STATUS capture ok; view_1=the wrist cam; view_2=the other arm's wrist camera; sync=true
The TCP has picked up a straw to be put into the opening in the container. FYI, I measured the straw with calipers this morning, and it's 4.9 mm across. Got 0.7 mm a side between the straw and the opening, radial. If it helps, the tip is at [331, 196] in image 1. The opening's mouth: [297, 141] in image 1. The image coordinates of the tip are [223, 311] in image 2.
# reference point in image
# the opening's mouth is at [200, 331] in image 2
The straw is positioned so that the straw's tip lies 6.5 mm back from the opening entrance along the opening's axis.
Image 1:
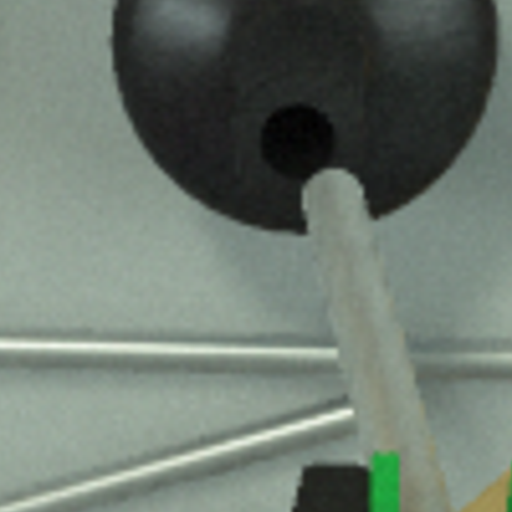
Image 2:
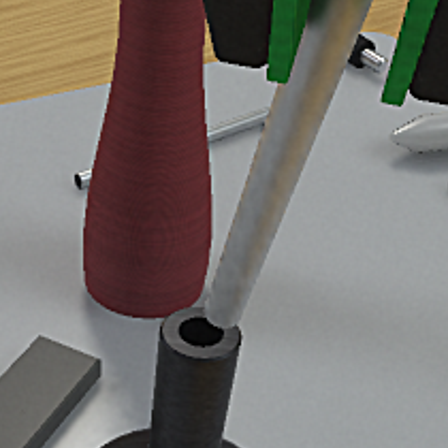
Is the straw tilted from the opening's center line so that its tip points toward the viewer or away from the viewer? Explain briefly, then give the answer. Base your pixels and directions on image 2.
If it were straight, the straw would be seen about 52° from end-on
It's seen about 35° from end-on
Its tail end leans 52 - 35 = 17° toward the viewer, so its tip points away from the viewer
=> away
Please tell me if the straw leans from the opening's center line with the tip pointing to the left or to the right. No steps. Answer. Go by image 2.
left
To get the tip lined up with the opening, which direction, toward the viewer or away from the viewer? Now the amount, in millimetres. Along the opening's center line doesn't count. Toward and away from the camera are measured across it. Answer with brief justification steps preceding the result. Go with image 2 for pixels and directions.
Image 2: tip at [223, 311], opening at [200, 331]
Image 1: tip at [331, 196], opening at [297, 141]
Let g be the gap along the axis, d the offset away from image 2's camera, and s the offset to the right in image 2
s ≈ 2.5 mm
In image 2 it looks 2.9 mm out along the axis: 0.77 g + 0.64 d - 0.01 s = 2.9
In image 1 it looks 4.1 mm out along the axis: 0.23 g - 0.95 d - 0.18 s = 4.1
Solving: g = 6.5 mm, d = -3.2 mm
=> away, 3.2 mm
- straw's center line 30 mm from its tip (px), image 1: [390, 419]
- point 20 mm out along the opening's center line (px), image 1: [293, 205]
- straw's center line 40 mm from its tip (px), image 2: [323, 42]
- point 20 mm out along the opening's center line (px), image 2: [220, 200]
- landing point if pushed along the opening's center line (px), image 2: [216, 349]
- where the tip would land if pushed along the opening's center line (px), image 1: [331, 175]
